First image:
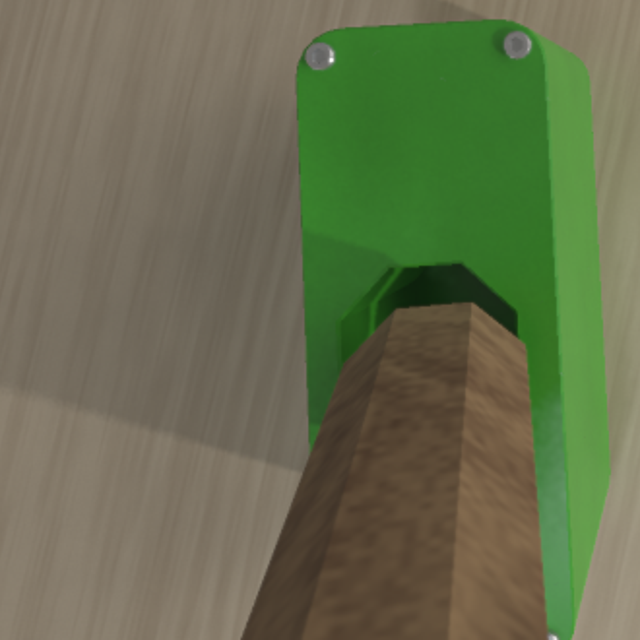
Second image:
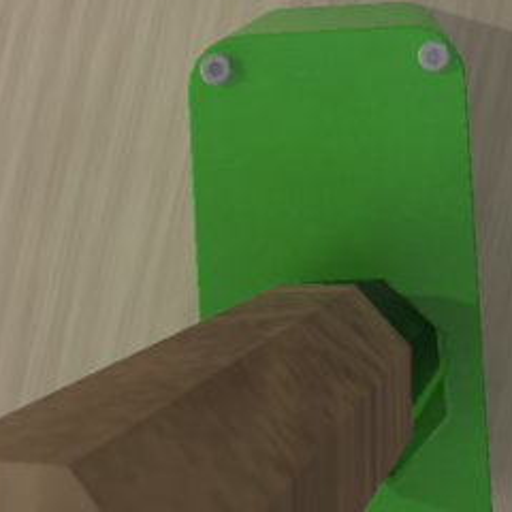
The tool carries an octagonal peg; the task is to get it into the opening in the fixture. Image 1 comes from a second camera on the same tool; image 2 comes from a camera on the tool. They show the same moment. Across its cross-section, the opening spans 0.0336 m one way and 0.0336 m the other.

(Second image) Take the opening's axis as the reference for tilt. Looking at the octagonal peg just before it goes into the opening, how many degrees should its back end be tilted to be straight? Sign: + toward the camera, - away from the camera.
-9.2°
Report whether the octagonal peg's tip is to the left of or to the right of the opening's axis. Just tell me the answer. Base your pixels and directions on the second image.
Left
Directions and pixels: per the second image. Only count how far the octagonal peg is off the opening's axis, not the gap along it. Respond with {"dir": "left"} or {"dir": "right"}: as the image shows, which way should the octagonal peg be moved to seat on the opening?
{"dir": "right"}
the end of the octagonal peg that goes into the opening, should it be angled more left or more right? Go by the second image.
left
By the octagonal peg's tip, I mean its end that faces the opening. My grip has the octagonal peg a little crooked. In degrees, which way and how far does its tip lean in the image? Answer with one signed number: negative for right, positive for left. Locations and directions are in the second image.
-13.8°
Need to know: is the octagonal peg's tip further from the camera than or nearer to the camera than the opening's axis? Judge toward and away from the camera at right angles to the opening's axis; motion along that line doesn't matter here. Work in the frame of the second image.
Nearer
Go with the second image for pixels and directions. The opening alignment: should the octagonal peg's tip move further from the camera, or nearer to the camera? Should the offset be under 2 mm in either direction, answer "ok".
Further
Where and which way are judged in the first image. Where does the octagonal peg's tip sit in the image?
(438, 388)
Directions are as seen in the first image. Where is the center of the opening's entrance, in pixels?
(428, 354)
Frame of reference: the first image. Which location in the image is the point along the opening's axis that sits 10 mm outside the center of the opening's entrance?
(411, 369)
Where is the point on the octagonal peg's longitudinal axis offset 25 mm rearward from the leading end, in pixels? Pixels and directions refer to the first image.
(428, 465)
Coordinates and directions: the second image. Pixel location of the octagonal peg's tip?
(316, 386)
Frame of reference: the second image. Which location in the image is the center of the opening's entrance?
(348, 381)
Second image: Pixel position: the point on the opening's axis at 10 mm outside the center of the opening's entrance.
(346, 409)
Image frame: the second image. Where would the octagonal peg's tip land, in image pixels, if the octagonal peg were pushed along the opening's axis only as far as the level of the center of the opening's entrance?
(320, 360)
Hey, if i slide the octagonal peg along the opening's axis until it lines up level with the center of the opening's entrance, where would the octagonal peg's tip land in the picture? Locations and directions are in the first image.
(453, 373)
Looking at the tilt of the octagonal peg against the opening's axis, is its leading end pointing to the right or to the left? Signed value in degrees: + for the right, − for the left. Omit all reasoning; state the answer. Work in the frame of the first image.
-12.7
